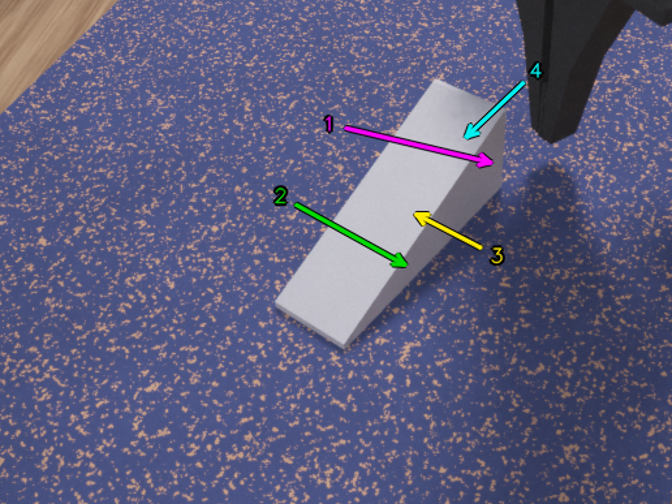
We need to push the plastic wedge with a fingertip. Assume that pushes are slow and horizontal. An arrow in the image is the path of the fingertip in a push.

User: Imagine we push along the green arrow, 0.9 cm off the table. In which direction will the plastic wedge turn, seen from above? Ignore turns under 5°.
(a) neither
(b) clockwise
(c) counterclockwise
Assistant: c

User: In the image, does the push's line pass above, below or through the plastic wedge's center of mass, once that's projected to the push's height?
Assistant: Below it

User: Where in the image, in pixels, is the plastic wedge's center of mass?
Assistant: [416, 196]
